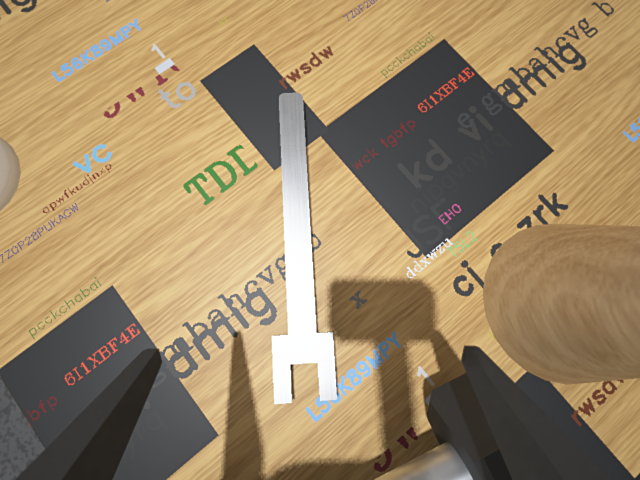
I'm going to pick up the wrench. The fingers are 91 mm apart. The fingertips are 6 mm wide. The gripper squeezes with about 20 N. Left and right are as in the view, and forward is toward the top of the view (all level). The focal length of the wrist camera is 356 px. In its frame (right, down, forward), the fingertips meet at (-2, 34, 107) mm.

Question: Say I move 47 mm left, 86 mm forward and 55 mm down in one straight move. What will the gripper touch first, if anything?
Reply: Nothing
